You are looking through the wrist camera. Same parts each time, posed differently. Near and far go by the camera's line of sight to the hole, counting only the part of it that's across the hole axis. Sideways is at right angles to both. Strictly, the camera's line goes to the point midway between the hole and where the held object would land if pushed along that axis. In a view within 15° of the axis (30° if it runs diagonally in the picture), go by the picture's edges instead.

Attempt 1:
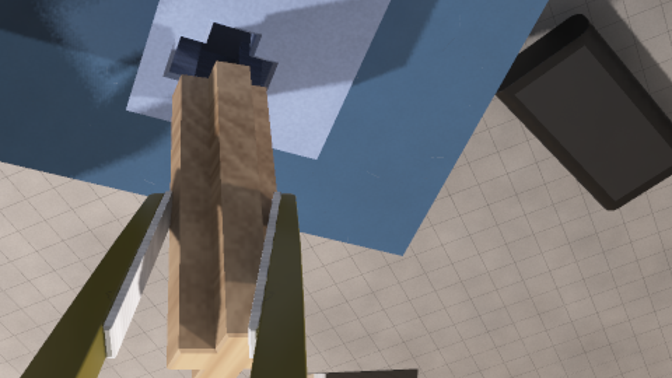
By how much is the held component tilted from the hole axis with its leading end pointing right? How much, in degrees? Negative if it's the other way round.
-9

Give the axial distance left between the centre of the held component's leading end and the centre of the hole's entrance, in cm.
0.66 cm

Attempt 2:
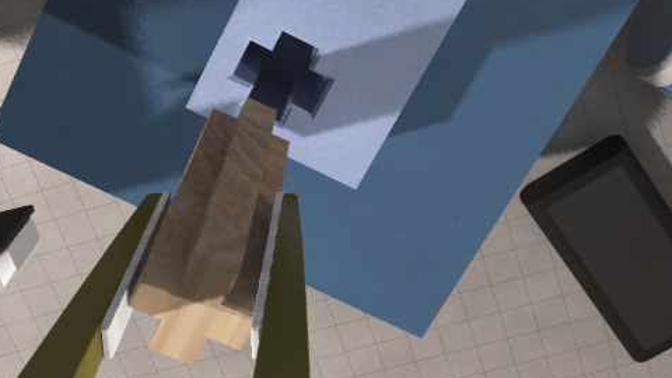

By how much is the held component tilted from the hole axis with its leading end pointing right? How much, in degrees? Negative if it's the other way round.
-2

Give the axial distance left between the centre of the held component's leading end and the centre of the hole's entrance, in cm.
1.16 cm

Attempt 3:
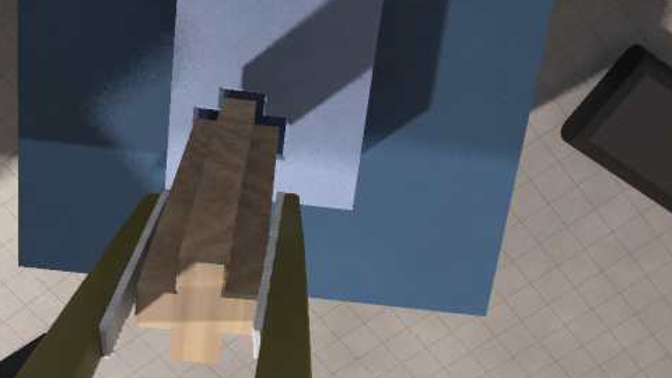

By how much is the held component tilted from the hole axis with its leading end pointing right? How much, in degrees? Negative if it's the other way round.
-3

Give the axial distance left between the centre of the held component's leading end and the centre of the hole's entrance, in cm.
0.95 cm

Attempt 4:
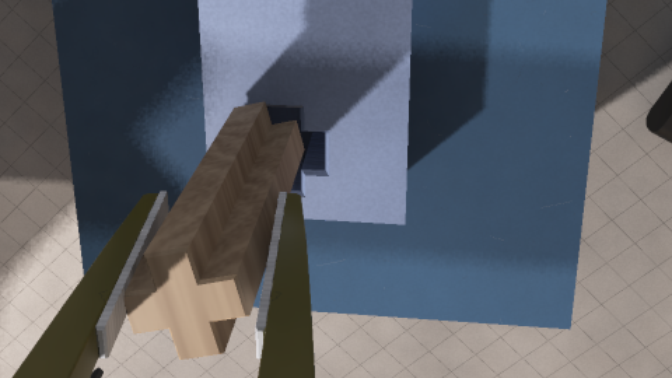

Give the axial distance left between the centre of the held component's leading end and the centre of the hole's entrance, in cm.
0.25 cm

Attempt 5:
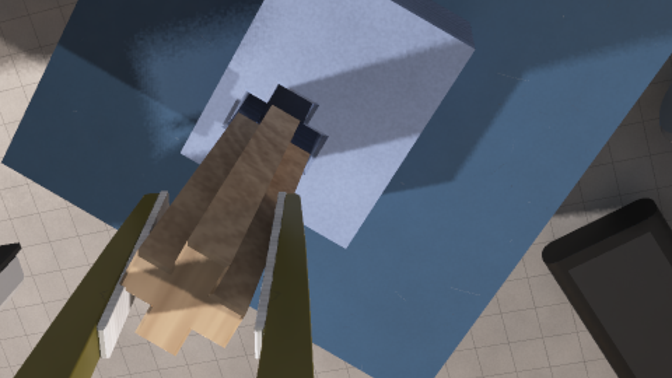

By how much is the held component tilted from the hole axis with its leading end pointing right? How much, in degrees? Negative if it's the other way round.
0

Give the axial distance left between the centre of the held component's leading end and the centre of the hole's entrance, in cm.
0.78 cm

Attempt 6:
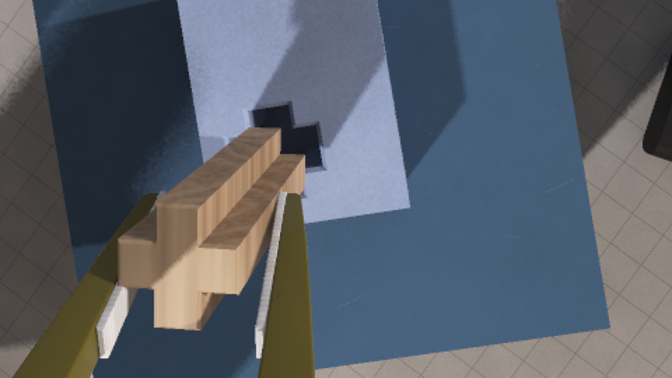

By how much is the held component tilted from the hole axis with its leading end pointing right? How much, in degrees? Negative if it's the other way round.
4

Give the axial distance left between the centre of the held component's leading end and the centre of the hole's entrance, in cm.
0.64 cm

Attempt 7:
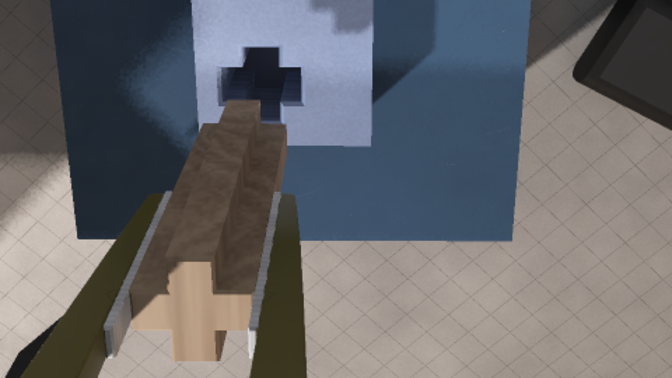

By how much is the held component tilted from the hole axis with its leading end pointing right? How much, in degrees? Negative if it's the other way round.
0

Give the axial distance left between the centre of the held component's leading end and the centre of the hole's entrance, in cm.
2.75 cm

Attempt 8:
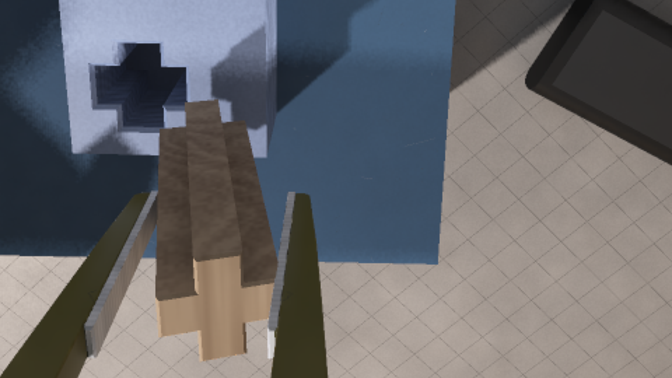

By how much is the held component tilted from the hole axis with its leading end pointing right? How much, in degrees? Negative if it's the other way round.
-12

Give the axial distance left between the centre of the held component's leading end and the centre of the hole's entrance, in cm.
0.87 cm
